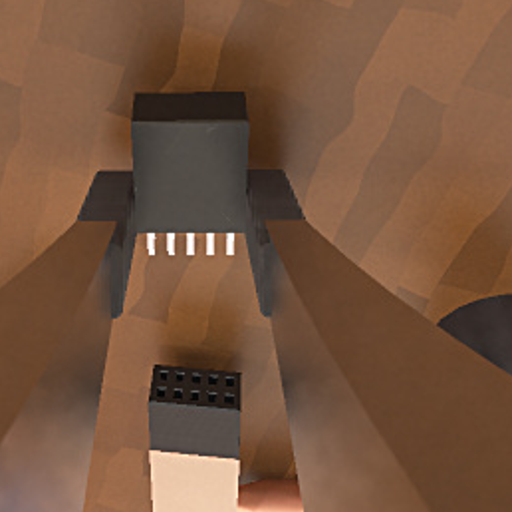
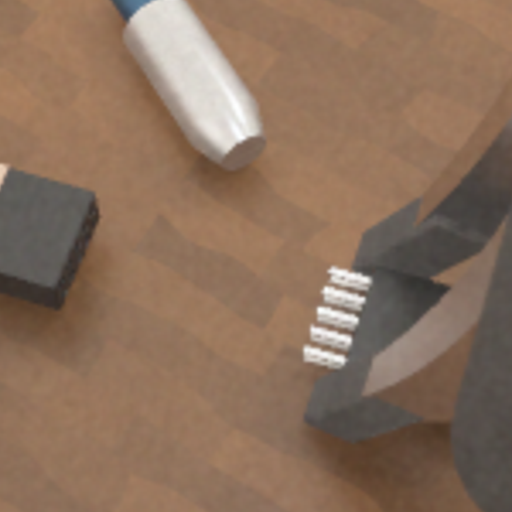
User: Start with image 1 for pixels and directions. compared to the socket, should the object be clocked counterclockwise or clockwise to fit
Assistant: clockwise
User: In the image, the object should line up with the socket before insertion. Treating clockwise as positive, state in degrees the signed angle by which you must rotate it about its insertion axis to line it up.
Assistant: +6°
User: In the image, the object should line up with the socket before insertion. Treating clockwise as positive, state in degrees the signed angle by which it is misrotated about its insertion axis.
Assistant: -6°
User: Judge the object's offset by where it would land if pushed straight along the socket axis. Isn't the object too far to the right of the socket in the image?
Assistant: No
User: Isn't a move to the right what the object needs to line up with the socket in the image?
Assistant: Yes
